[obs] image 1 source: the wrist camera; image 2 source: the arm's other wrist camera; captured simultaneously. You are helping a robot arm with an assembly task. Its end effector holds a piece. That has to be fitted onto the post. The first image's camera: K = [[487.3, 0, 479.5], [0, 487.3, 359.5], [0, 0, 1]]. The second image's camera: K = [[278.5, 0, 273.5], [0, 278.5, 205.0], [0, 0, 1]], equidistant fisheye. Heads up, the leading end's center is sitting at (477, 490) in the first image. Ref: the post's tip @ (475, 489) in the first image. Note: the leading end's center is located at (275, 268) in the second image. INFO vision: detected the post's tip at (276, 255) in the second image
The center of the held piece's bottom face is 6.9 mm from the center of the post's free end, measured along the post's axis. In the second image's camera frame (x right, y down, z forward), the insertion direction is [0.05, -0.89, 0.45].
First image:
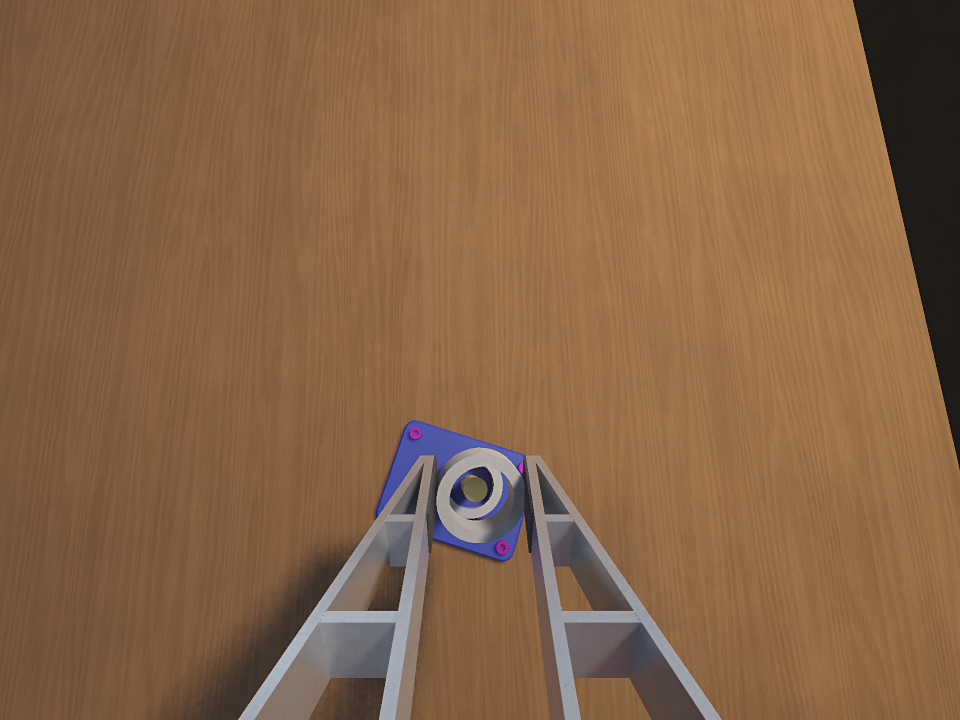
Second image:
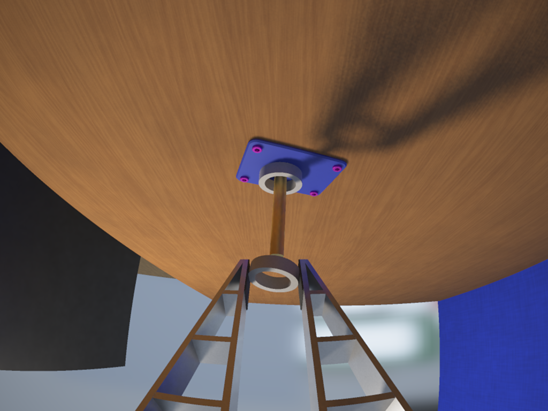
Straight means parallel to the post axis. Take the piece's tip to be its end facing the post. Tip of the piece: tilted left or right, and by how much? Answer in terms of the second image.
Right by 6.5°
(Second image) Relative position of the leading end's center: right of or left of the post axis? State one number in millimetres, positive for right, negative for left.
0
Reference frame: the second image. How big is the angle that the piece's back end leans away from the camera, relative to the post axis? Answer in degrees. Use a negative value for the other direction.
-16.6
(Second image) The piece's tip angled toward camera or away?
away
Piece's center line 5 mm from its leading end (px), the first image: (480, 495)
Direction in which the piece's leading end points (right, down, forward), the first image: [-0.16, -0.07, 0.98]
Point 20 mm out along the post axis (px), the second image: (274, 293)
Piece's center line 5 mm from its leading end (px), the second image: (273, 276)
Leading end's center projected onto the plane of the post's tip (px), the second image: (275, 255)
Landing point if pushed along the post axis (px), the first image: (476, 489)
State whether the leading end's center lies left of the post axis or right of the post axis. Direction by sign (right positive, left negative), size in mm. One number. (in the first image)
0
